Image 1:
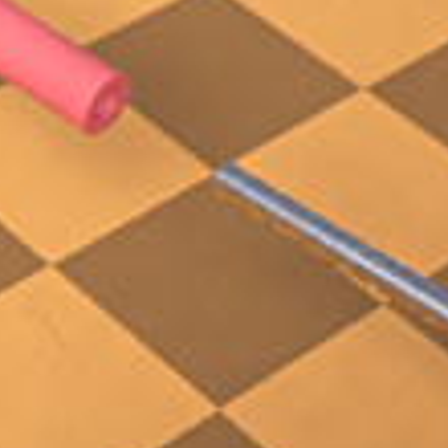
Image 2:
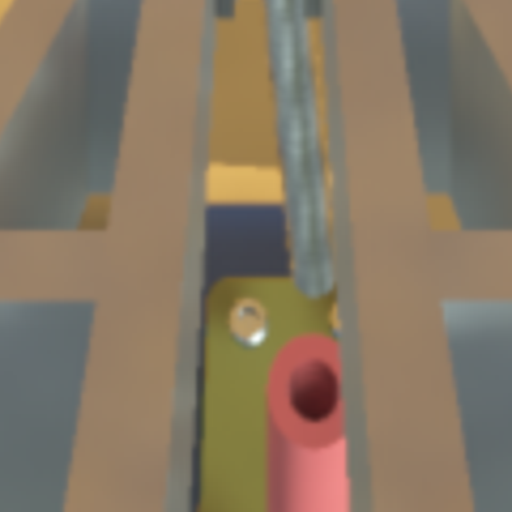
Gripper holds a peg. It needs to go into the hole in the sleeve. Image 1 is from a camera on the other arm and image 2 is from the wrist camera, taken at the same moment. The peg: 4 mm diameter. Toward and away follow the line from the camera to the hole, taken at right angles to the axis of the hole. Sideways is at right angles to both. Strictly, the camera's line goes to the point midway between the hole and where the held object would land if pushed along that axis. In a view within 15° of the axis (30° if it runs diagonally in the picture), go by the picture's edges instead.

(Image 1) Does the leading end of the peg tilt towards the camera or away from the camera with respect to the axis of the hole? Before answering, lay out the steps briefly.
Leading end at (221, 175)
20 mm back along its center line: (368, 264)
If it were straight, that would be at (361, 267)
The difference has a component of 5.4 px away from the camera
At about 3.03 px/mm, that's 5.4 / 3.03 = 1.8 mm
Its tail end leans asin(1.8 / 20) = 5° that way, so its leading end points towards the camera
=> towards

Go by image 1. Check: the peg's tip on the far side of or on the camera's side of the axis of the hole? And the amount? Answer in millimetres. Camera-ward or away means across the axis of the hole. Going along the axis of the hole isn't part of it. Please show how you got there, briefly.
Image 1: leading end at (221, 175), hole at (107, 105)
Image 2: leading end at (314, 269), hole at (313, 389)
Let g be the gap along the axis, d the offset away from image 1's camera, and s the offset downward in image 1
s ≈ -0.4 mm
In image 1 it looks 15.5 mm out along the axis: 0.9 g + 0.44 d = 15.5
In image 2 it looks -0.1 mm across the axis (right is positive): -0.74 d + 0.68 s = -0.1
Solving: g = 17.3 mm, d = -0.2 mm
=> 0.2 mm to the camera's side

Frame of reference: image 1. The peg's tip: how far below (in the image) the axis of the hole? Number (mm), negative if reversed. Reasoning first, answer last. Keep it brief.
Leading end at (221, 175), hole at (107, 105)
Gap along the axis ≈ 17.4 mm
Pushed straight in, it lands at (108, 102)
Its miss has a component of 3.6 px up in the image
Scale that way ≈ 8.26 px/mm
Offset = 3.6 / 8.26 = 0.4 mm
=> -0.4
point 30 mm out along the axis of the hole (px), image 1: (306, 236)
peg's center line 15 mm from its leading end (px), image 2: (301, 143)
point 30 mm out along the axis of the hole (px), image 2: (318, 163)
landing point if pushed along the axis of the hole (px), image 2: (312, 396)

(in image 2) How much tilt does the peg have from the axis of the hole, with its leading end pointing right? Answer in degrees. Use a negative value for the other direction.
+5

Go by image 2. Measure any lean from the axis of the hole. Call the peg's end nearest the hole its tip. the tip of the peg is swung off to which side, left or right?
right
